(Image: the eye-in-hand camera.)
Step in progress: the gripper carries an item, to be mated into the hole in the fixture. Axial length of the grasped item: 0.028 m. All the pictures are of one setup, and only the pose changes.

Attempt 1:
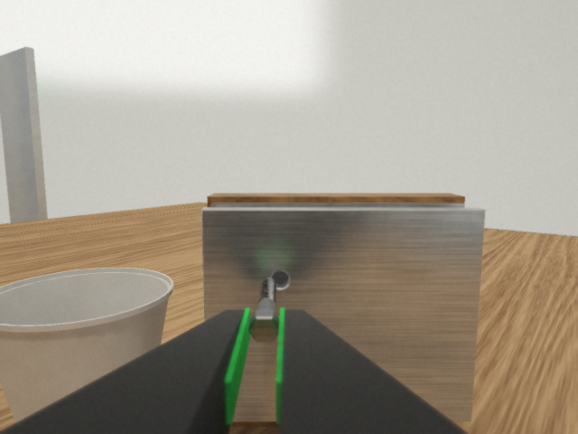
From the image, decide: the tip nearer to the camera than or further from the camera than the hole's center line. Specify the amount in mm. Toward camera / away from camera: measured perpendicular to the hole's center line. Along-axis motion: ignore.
1 mm further
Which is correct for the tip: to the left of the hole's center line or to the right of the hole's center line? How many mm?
3 mm left
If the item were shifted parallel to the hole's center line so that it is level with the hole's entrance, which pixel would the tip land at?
[269, 282]
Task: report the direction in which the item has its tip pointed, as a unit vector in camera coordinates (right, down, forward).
[0.00, -0.28, 0.96]

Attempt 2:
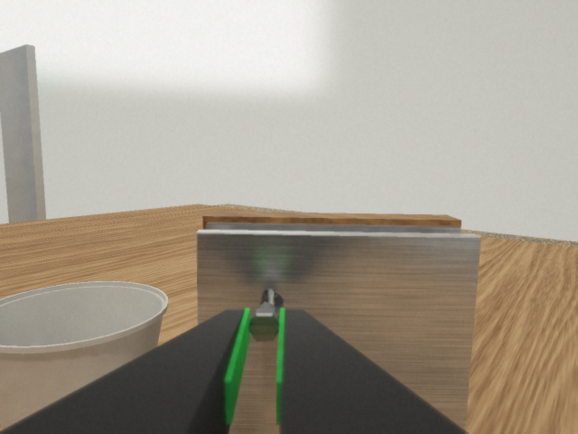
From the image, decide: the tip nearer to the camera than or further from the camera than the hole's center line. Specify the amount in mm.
3 mm nearer
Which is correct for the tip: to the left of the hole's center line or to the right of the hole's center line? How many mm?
2 mm left
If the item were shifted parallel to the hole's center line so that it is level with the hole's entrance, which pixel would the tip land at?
[269, 295]
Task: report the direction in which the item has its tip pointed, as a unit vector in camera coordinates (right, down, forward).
[0.00, -0.12, 0.99]

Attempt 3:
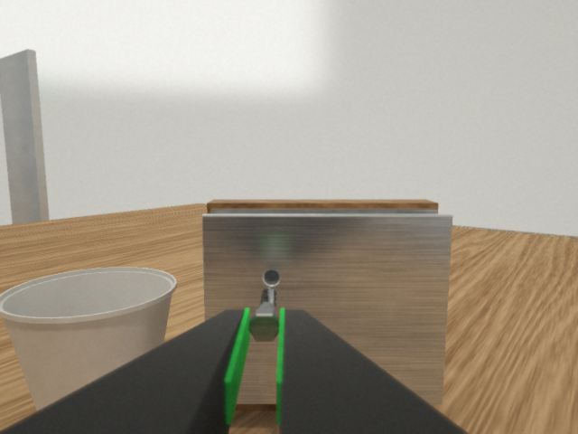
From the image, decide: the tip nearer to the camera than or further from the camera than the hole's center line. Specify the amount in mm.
0 mm
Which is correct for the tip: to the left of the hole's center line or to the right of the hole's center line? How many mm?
0 mm
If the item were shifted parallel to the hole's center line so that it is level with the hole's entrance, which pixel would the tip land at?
[271, 277]
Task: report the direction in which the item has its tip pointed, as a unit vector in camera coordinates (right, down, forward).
[0.00, -0.14, 0.99]

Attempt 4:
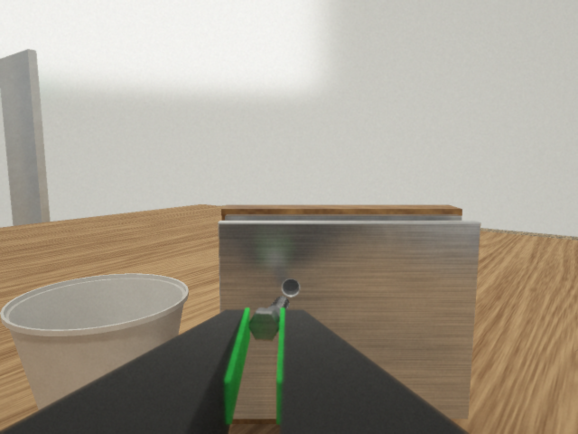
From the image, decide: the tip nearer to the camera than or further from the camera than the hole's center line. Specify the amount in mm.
1 mm further
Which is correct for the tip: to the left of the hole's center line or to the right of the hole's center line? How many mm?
3 mm left
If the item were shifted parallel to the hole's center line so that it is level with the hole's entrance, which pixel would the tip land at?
[282, 291]
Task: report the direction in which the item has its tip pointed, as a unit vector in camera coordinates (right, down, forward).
[0.16, -0.02, 0.99]

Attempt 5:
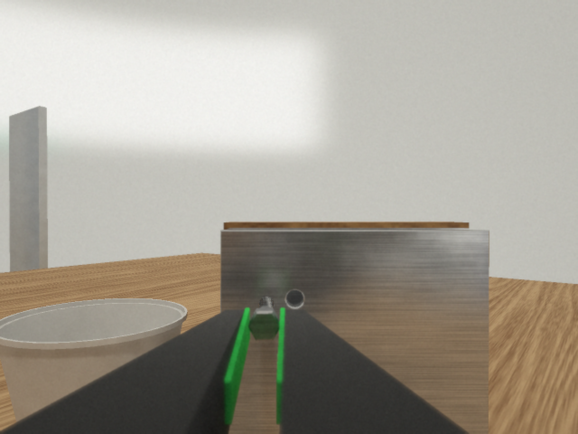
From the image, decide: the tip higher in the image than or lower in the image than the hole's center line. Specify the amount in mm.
0 mm
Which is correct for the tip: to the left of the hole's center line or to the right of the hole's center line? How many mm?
9 mm left
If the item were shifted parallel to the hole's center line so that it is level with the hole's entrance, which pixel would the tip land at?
[267, 300]
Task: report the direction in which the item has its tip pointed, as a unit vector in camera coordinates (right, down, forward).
[-0.03, -0.01, 1.00]

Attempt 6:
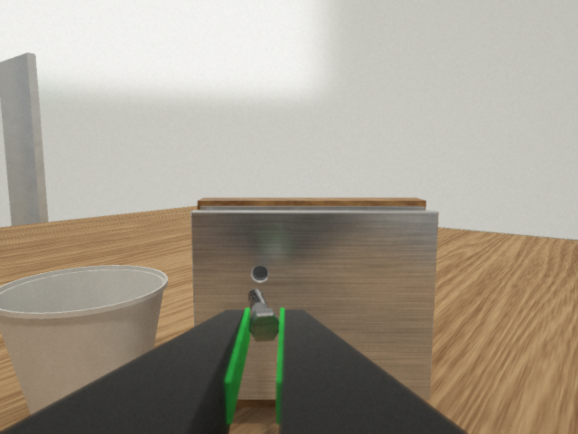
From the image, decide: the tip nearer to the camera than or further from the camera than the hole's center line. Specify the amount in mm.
1 mm further
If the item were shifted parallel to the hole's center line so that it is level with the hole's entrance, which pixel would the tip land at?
[259, 277]
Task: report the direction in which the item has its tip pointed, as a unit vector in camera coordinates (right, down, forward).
[-0.17, -0.13, 0.98]
